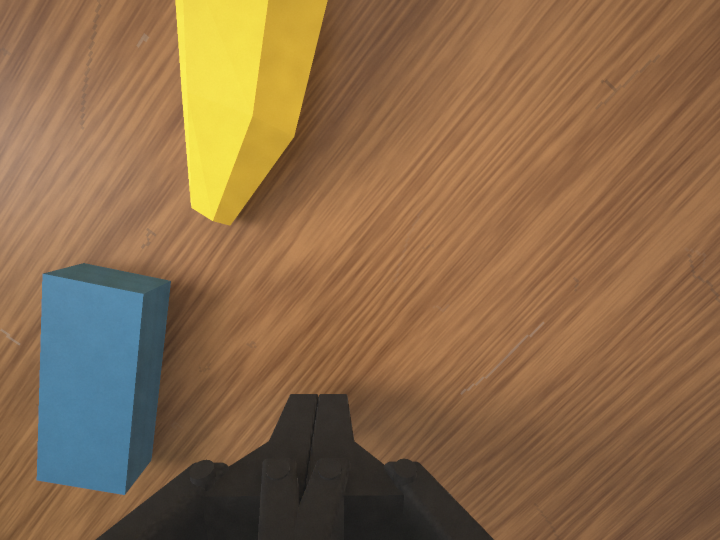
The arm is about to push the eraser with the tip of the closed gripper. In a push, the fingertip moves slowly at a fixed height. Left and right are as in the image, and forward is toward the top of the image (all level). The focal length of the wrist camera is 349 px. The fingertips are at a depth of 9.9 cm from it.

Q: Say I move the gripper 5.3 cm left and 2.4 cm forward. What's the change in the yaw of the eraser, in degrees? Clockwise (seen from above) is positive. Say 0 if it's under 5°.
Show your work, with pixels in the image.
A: The push goes from [319, 419] to [118, 342].
In the image, it goes mostly left.
The center of mass is at [104, 379]. Projected to the push's height, it's at [99, 383].
The push's line passes above the center of mass.
Pushing left, above the center of mass, turns it counterclockwise.
Answer: -24
